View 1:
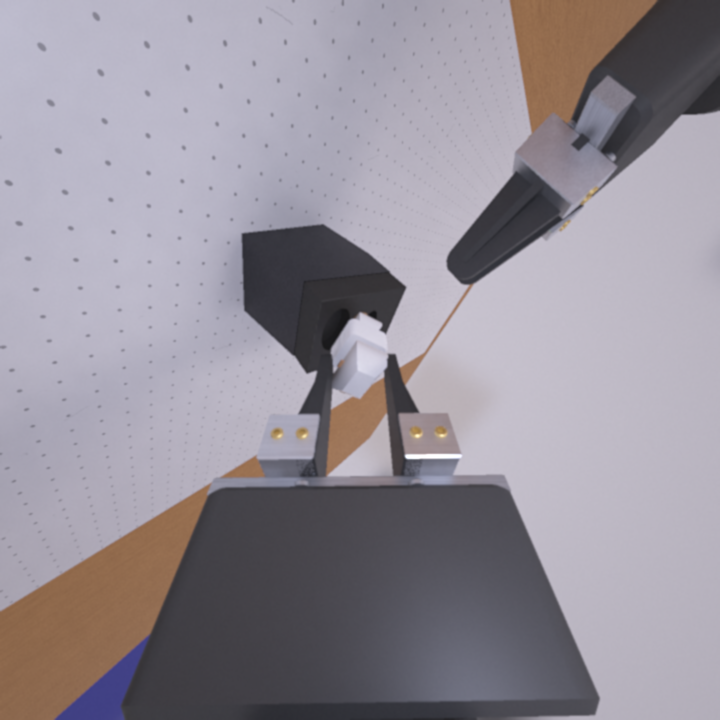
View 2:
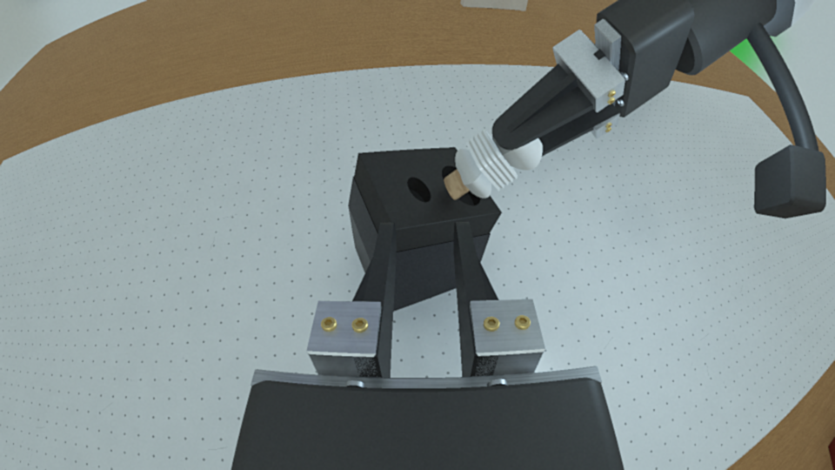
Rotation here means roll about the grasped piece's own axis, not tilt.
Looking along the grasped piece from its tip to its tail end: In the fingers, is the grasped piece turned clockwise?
no
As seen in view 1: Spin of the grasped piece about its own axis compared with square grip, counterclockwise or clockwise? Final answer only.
clockwise
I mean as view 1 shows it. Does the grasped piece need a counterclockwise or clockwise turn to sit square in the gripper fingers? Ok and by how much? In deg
30° counterclockwise
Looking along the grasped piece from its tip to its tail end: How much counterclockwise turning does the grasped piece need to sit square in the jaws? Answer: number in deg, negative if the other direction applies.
-30
